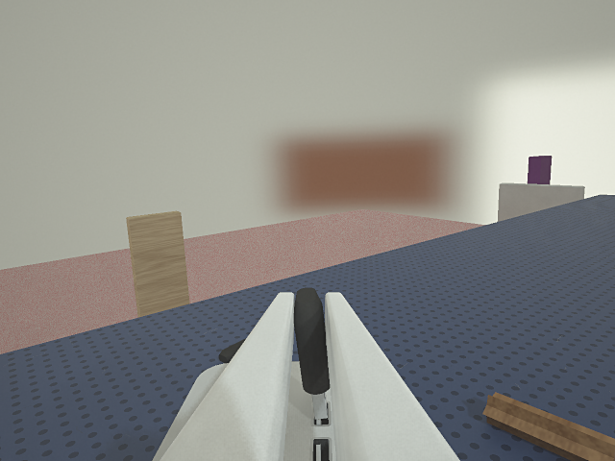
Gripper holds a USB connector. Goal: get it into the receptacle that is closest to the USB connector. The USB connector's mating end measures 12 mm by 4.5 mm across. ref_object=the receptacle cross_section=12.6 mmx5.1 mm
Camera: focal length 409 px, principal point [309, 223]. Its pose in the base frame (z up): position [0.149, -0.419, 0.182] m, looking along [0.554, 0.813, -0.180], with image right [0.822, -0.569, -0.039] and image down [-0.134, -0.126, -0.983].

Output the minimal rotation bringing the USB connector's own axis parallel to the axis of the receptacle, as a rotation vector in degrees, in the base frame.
[-1, 6, 0]
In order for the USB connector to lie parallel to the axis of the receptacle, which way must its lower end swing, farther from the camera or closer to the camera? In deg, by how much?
closer, 4 degrees
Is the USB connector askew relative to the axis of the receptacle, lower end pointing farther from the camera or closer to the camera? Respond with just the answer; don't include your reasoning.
farther
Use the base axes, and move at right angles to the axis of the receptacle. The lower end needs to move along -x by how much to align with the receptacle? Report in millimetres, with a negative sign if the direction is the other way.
-0.2
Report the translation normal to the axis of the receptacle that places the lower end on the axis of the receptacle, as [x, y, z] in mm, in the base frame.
[0.2, 0.1, 0.0]
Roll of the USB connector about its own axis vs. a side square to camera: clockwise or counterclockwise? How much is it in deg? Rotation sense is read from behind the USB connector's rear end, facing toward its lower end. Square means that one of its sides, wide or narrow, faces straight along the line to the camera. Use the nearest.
clockwise, 3 degrees
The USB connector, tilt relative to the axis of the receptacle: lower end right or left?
right
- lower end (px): [320, 407]
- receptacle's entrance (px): [321, 413]
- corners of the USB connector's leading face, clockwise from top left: [314, 396], [326, 395], [327, 418], [314, 419]
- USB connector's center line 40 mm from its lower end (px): [307, 306]
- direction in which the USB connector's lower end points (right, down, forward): [0.12, 0.96, 0.25]
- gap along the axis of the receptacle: 2.5 mm
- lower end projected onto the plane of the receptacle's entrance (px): [320, 413]
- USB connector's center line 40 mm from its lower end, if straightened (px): [316, 302]
